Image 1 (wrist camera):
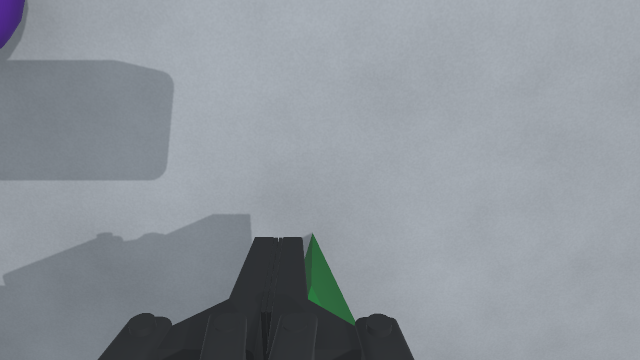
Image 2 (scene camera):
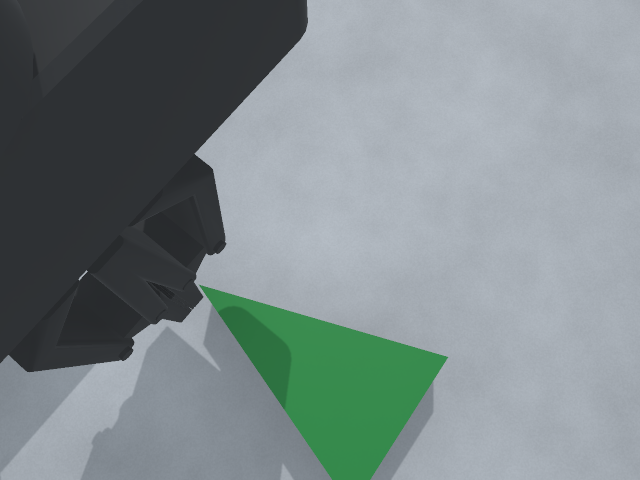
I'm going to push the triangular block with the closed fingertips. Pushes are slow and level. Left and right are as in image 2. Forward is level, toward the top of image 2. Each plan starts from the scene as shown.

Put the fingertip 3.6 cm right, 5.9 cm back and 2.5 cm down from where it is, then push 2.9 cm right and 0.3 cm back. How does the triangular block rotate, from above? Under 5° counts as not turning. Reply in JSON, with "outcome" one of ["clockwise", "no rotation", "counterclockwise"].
{"outcome": "counterclockwise"}

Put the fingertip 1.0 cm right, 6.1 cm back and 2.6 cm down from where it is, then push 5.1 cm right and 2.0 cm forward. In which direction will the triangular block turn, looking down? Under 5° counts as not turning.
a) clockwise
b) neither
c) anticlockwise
c
